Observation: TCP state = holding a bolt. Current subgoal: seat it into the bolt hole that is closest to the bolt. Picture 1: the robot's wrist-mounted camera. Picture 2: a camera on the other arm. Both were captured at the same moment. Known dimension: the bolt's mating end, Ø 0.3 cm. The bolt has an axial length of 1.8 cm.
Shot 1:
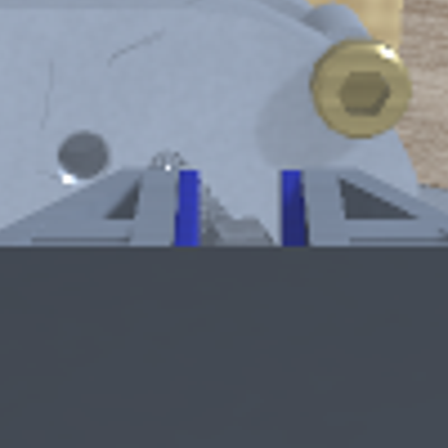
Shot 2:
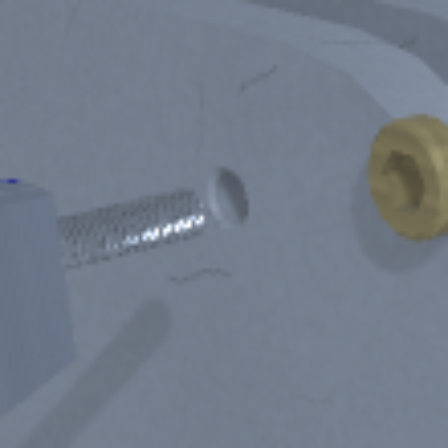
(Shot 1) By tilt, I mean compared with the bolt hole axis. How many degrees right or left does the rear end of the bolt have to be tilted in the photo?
9° left.
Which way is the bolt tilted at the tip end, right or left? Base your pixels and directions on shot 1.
Left
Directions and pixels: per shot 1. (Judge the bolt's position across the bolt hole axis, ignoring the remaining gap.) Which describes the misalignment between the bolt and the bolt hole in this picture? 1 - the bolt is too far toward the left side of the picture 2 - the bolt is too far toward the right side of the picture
2
